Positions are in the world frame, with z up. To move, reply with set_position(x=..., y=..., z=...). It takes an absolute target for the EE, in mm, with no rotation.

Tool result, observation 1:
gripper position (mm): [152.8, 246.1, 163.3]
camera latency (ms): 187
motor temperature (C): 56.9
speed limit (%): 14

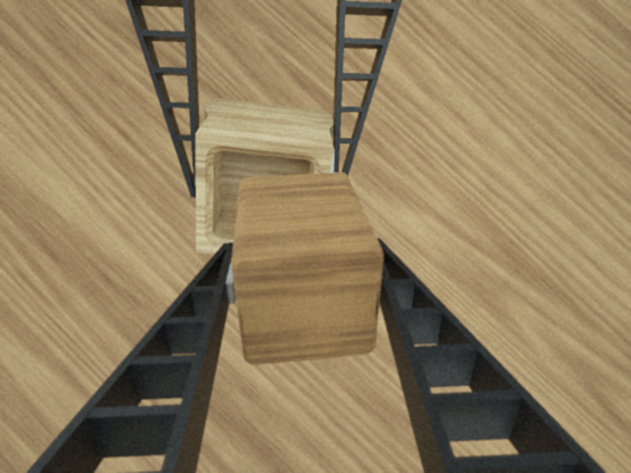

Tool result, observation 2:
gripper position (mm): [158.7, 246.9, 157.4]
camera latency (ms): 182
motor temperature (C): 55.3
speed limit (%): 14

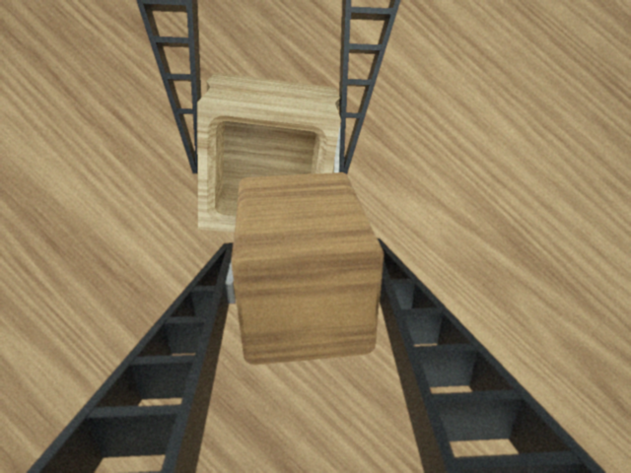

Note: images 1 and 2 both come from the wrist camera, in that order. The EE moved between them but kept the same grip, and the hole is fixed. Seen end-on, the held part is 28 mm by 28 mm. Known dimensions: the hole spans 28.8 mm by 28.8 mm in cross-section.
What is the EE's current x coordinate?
158.7 mm
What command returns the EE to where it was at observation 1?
set_position(x=152.8, y=246.1, z=163.3)
